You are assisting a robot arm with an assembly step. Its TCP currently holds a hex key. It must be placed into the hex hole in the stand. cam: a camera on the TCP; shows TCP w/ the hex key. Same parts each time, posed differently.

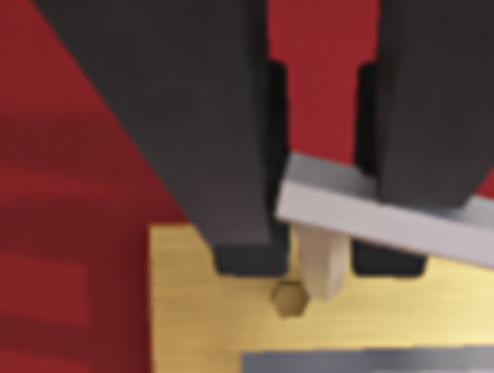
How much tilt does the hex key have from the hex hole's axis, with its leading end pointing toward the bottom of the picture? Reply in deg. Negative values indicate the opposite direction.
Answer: 0
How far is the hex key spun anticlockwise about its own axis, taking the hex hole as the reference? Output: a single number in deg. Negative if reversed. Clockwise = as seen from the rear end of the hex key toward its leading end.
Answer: -15
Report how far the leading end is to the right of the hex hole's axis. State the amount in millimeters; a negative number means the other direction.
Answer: 3.8
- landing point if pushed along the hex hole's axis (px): (322, 287)
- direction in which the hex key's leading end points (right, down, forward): [-0.01, 0.01, 1.00]

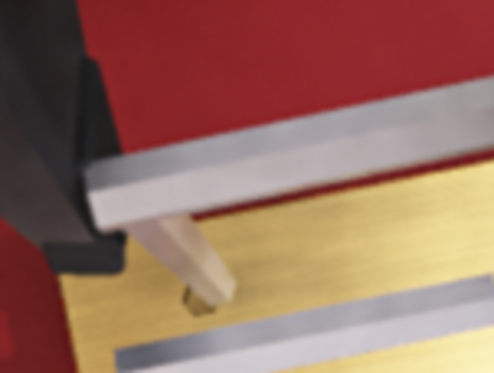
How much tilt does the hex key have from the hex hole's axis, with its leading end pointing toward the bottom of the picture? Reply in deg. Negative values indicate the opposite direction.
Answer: 1
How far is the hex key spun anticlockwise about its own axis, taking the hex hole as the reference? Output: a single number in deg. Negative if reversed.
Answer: 1
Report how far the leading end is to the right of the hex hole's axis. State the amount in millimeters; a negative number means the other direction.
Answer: 2.7
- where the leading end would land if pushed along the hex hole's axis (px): (224, 293)
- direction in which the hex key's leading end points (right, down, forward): [-0.01, 0.01, 1.00]

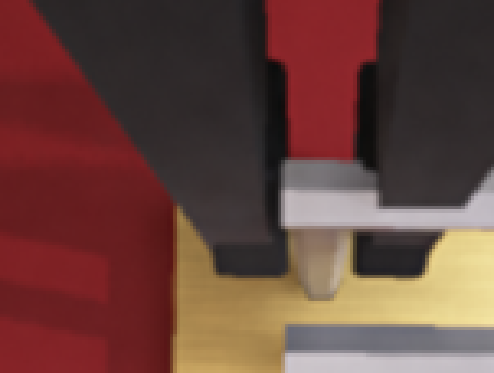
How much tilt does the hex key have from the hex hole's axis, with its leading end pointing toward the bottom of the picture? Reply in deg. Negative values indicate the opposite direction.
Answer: 0
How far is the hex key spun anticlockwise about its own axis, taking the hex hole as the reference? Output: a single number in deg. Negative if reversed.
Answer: 0
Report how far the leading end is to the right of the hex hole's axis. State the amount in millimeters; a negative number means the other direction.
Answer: 0.0
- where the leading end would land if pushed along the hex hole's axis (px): (320, 281)
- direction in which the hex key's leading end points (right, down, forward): [-0.01, 0.00, 1.00]

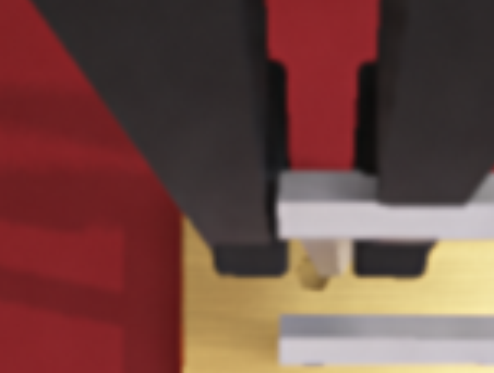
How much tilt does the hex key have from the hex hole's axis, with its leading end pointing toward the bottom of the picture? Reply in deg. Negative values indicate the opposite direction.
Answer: -2
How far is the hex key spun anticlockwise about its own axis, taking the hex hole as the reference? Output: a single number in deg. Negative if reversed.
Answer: 0
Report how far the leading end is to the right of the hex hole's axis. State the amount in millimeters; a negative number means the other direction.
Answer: 1.9
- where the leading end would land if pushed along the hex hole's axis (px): (329, 270)
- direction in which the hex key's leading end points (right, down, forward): [0.01, -0.04, 1.00]

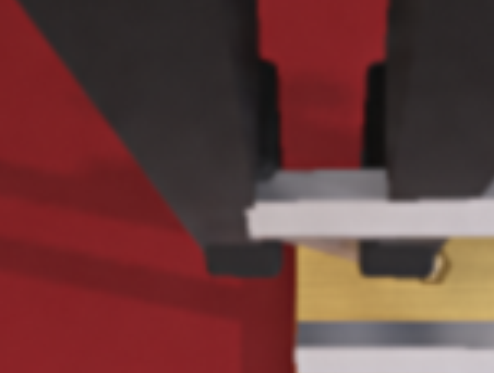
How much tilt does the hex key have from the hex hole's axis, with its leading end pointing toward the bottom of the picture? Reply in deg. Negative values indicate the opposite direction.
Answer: -1
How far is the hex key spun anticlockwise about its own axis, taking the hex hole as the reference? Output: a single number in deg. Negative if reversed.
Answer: 0
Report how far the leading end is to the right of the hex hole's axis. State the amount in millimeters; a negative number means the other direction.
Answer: 0.0
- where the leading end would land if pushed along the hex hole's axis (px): (431, 266)
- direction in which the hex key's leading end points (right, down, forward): [0.17, -0.03, 0.99]

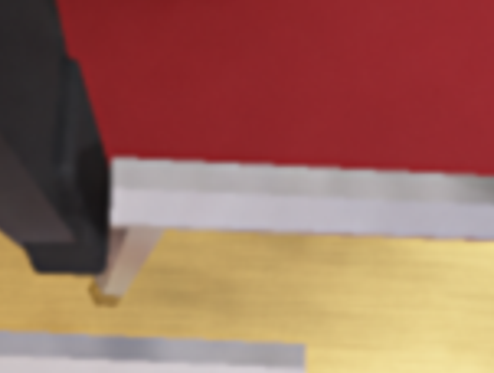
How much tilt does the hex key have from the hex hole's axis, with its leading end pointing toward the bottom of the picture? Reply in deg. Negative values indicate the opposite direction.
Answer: 0
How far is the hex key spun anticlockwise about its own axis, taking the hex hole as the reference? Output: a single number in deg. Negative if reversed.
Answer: 1
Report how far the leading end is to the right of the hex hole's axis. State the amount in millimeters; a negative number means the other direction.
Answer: 3.6
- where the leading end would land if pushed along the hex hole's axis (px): (136, 289)
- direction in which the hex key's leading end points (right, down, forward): [-0.18, 0.00, 0.98]

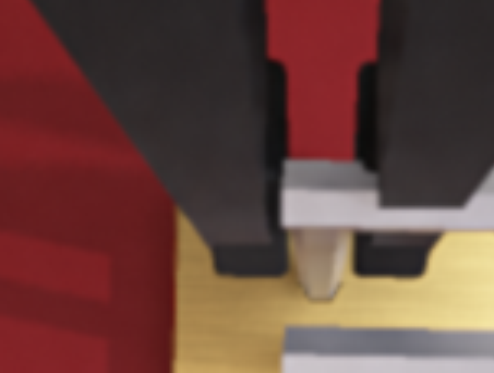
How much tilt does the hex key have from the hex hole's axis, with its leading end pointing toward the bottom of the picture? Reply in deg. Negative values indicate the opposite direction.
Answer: 0
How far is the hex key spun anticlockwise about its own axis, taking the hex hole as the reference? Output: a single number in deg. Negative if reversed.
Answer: 0
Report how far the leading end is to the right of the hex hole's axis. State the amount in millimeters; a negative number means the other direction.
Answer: 0.0
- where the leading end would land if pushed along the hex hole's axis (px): (320, 282)
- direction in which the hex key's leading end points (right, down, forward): [-0.01, 0.00, 1.00]

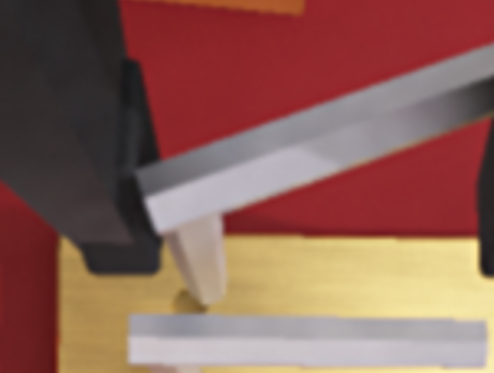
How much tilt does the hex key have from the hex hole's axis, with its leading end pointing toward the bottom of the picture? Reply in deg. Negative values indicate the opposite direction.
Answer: -2
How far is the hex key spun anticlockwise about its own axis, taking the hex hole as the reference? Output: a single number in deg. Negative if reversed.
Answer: 21
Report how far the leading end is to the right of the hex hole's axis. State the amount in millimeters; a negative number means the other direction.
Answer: 2.8
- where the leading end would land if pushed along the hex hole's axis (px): (211, 305)
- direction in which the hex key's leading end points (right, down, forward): [-0.07, 0.01, 1.00]
